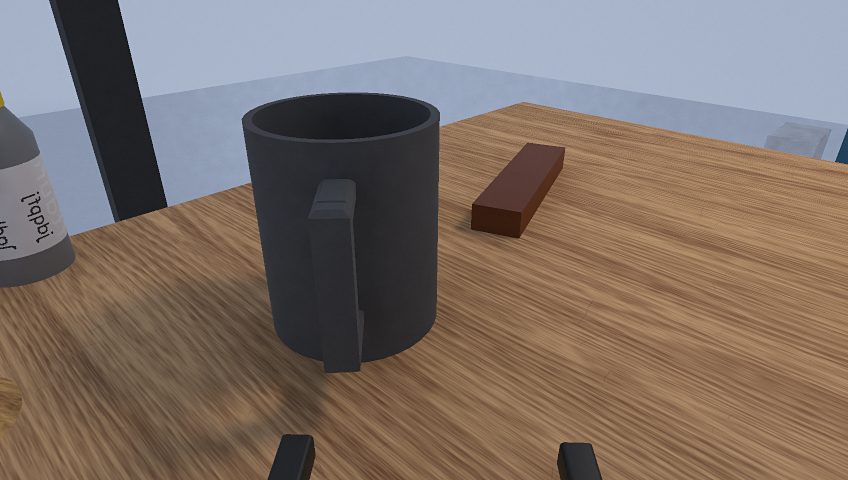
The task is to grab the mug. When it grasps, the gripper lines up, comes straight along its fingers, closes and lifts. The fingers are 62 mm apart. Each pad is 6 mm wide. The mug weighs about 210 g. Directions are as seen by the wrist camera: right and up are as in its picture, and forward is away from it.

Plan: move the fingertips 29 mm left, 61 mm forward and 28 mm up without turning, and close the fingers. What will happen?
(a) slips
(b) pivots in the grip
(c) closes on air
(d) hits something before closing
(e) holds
e

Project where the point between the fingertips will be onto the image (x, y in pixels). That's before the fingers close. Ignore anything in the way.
(354, 308)

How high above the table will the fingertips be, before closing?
29 mm

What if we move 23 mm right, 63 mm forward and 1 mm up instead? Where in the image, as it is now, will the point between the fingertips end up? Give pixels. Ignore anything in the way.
(493, 380)
